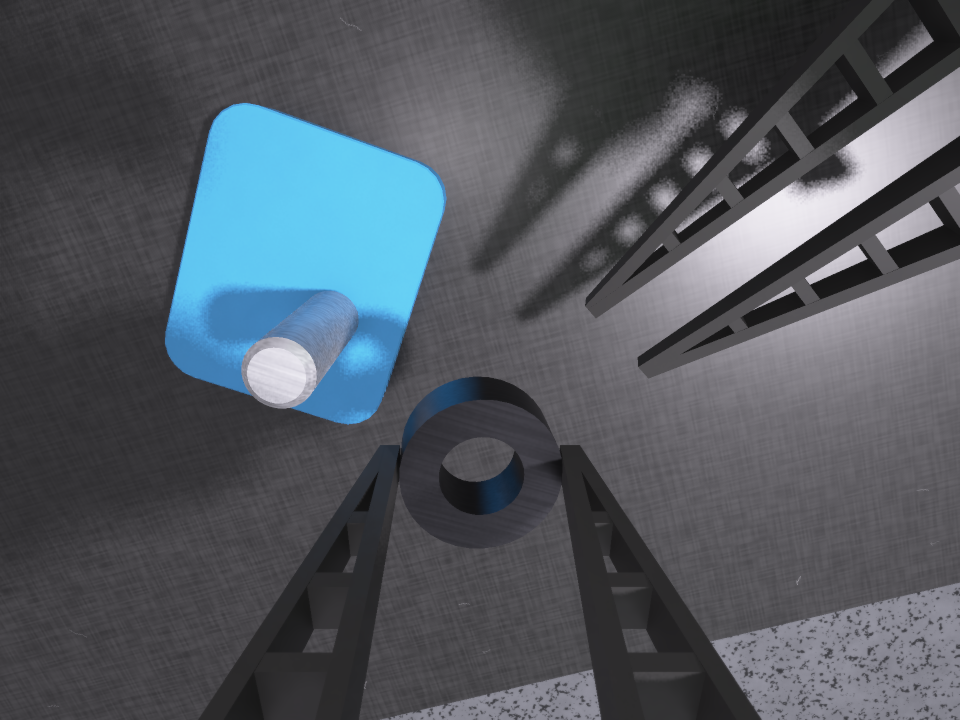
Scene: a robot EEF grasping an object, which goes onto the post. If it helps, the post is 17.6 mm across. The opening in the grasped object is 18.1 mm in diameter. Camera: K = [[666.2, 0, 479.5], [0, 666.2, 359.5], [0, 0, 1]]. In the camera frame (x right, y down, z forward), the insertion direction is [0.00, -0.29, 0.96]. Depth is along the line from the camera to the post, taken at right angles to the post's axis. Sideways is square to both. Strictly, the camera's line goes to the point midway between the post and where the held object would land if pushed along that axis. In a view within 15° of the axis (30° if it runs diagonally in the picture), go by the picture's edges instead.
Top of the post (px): (276,376)
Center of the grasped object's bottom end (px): (476,446)
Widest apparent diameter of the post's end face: 60 px
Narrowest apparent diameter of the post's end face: 54 px
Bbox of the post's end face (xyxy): [247, 347, 305, 403]
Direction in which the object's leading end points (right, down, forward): [-0.08, -0.29, 0.95]
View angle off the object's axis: 25°
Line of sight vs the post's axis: 25°
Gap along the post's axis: 4.4 mm
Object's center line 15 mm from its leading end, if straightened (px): (476,476)
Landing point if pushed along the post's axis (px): (476,439)
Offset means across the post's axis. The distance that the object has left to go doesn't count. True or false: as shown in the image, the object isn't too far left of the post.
True
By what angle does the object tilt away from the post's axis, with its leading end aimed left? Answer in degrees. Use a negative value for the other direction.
4
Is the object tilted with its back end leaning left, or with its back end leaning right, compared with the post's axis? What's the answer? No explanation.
Right
